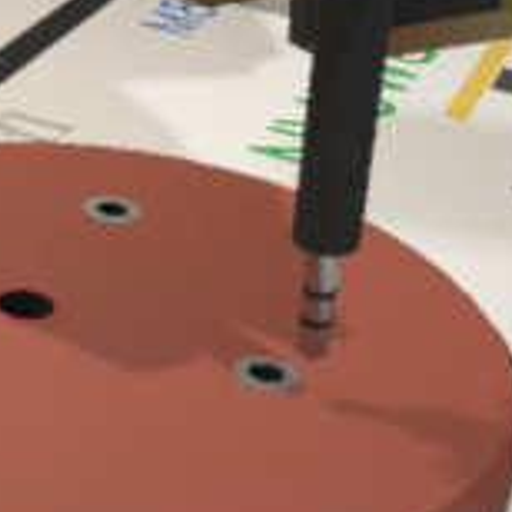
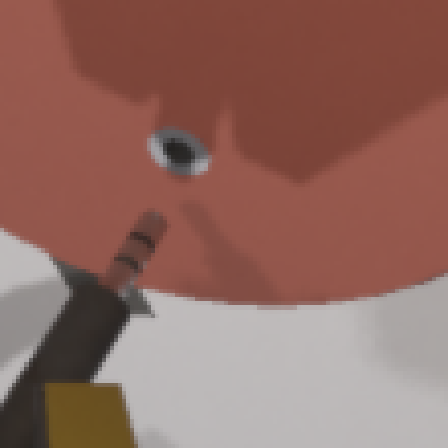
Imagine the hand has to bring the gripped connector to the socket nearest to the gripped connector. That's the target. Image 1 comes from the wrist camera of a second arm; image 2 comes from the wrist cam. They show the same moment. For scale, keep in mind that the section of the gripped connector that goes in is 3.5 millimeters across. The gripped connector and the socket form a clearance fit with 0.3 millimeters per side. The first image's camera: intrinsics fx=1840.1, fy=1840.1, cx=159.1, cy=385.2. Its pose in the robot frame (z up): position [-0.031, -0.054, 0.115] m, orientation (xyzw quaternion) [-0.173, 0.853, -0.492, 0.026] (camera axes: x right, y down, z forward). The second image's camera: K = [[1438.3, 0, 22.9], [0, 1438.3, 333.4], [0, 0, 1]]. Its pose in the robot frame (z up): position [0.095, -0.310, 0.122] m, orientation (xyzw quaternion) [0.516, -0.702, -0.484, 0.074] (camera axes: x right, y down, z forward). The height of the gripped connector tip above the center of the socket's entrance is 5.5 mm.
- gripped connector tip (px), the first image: (311, 354)
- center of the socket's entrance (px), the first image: (266, 373)
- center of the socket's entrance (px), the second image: (178, 152)
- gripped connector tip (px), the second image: (156, 218)
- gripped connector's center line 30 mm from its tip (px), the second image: (34, 412)
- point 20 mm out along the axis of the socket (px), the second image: (115, 281)
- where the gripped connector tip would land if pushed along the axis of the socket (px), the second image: (173, 184)
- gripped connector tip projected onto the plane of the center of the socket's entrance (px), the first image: (302, 398)
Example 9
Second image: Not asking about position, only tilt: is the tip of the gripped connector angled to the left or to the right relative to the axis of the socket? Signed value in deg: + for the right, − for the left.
5
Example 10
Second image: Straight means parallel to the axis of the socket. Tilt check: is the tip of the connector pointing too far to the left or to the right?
right
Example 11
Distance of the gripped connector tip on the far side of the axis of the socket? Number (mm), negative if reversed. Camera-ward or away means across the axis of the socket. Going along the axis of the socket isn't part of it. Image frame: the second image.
6
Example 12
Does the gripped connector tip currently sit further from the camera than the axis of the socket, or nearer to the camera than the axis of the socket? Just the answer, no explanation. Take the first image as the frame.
nearer
